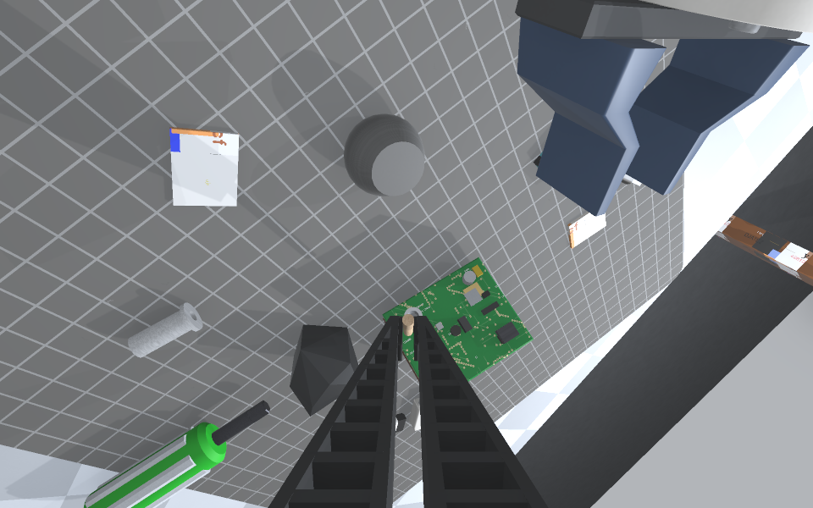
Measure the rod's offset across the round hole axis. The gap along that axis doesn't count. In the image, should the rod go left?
No
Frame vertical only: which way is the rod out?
Toward the bottom
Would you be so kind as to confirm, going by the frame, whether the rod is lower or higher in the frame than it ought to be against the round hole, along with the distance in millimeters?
Lower, 8.3 mm
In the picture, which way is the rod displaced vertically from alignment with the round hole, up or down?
Down
